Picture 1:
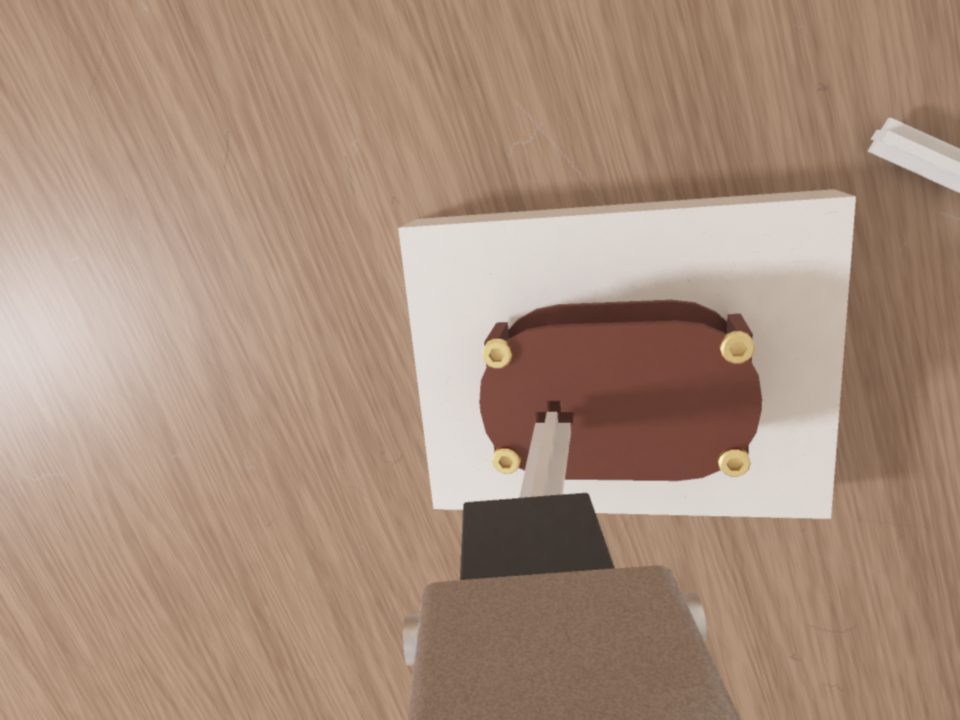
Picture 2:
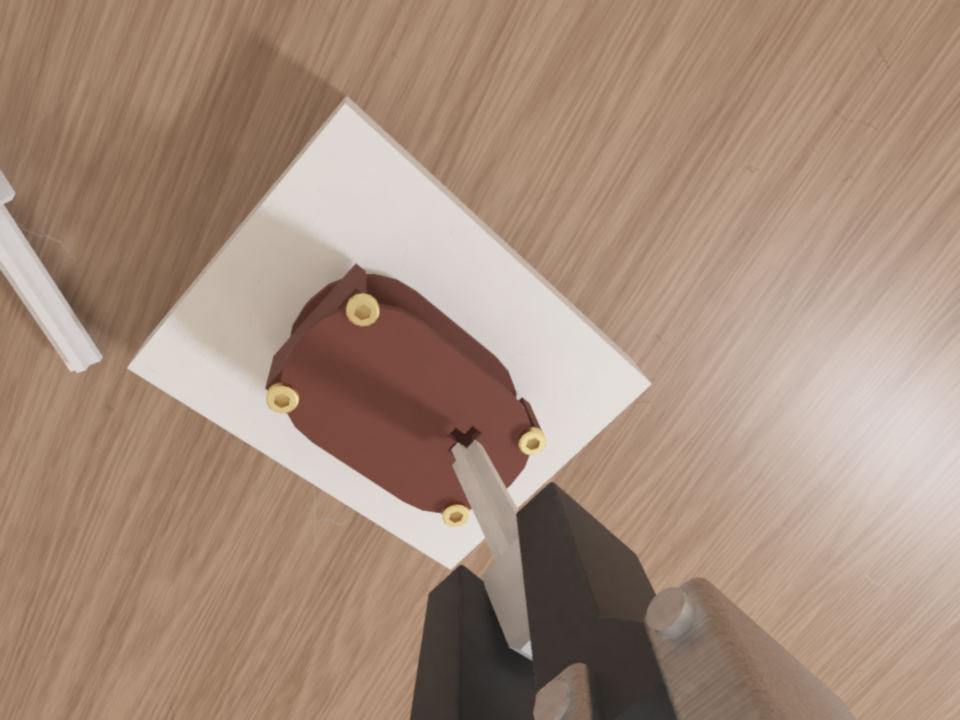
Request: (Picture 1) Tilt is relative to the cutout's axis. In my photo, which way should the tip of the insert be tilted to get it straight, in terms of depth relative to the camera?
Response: Away from the camera
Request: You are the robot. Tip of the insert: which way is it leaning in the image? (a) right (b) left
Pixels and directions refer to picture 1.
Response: b
